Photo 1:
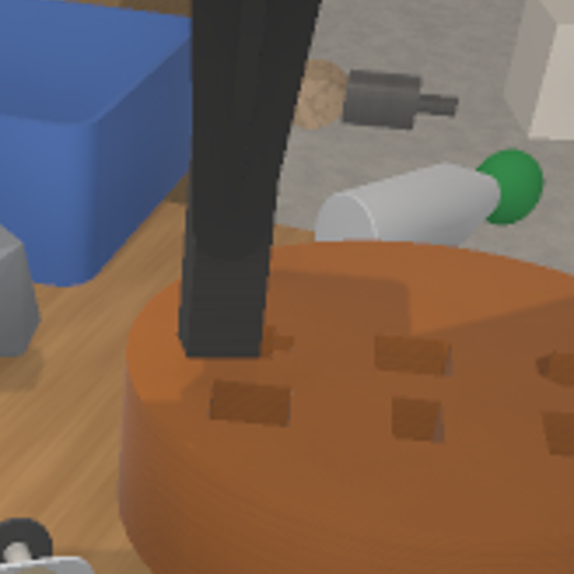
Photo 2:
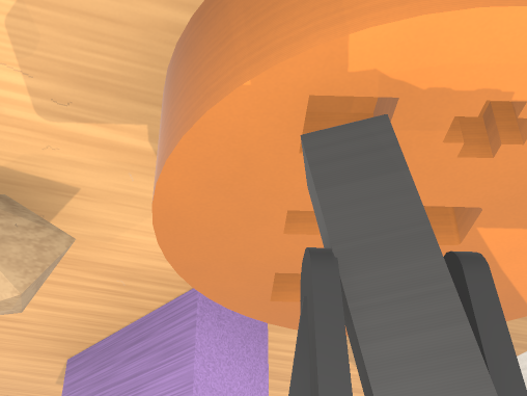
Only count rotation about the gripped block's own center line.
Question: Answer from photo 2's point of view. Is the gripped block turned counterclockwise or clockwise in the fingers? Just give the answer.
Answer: Counterclockwise
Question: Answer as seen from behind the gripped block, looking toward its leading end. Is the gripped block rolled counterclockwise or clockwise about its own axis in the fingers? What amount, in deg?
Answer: Counterclockwise, 12°
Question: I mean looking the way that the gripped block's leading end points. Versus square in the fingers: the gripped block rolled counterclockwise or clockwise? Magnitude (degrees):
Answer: Counterclockwise, 12°
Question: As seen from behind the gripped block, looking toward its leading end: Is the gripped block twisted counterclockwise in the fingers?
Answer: Yes
